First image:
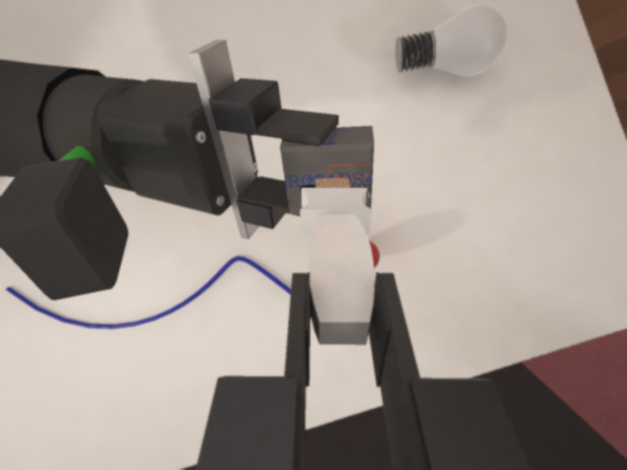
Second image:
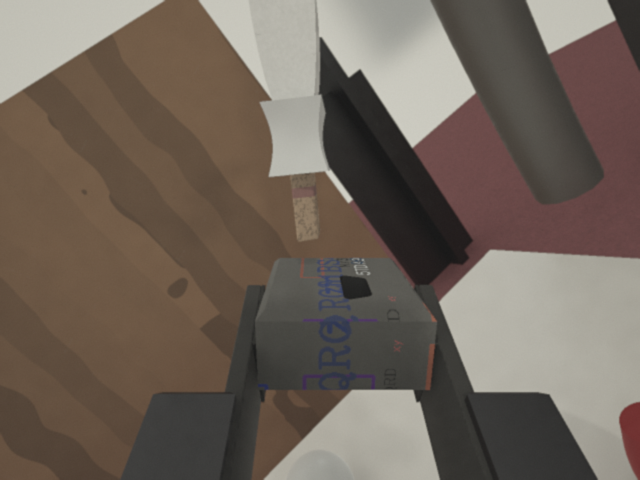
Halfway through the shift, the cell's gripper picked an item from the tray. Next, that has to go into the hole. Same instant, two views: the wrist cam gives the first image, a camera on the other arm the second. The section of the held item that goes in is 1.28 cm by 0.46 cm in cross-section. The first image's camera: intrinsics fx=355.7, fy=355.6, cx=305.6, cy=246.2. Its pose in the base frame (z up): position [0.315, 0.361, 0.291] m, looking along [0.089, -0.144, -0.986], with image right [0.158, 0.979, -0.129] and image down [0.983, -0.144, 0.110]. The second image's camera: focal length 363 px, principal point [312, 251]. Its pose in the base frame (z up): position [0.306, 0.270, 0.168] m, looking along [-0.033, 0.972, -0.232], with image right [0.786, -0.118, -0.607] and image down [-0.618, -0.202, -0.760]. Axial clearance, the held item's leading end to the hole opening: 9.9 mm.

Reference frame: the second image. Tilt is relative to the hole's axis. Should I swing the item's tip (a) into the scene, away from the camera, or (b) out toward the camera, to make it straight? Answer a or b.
a

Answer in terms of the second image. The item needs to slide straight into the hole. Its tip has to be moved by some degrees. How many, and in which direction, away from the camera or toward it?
4 degrees, away from the camera.

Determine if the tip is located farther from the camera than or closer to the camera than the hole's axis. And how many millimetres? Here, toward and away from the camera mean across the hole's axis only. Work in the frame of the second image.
farther, 6.6 mm

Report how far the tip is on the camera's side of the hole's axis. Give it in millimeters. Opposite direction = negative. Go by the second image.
-6.6

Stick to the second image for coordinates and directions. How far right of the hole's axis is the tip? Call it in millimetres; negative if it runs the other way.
-10.6

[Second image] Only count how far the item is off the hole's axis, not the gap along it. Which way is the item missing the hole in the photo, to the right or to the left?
It's missing it to the left.

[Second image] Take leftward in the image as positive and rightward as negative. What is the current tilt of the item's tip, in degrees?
-6°

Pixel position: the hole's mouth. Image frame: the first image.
[316, 191]

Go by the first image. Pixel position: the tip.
[332, 183]

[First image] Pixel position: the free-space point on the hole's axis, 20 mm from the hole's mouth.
[313, 220]

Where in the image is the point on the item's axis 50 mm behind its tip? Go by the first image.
[338, 268]

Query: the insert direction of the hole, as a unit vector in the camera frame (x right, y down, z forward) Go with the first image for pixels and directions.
[0.08, -0.69, 0.72]

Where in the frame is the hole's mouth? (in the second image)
[355, 286]

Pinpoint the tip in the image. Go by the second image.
[309, 235]

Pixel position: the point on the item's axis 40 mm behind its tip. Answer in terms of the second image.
[290, 50]

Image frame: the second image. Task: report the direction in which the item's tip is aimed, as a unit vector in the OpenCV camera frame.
[0.10, 0.97, 0.21]

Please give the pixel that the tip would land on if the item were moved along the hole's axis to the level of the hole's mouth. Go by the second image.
[309, 275]

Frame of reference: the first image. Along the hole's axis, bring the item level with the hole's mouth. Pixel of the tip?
[332, 169]
